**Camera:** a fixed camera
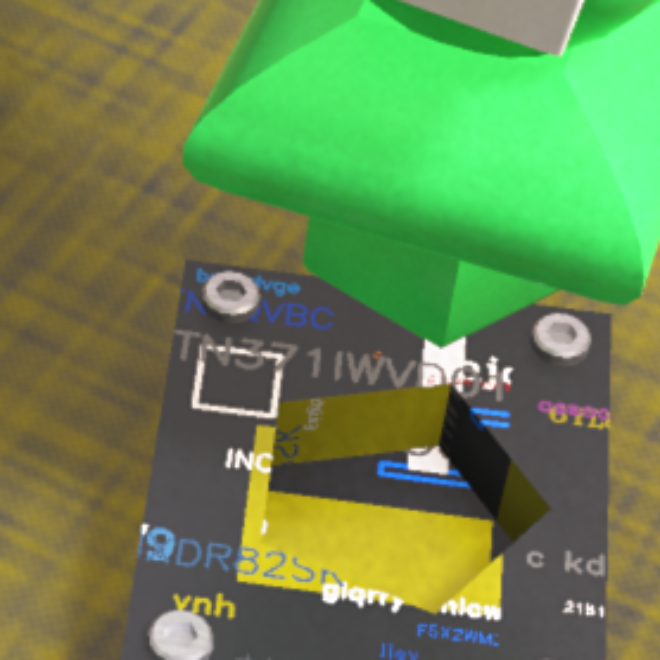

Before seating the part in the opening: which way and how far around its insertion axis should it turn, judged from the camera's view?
counterclockwise 13°

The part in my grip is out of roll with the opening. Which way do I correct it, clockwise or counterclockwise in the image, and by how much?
Counterclockwise, by 13°.

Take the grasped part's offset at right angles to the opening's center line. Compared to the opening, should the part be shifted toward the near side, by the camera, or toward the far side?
Toward the near side, 5.7 mm.

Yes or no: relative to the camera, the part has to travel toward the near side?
Yes
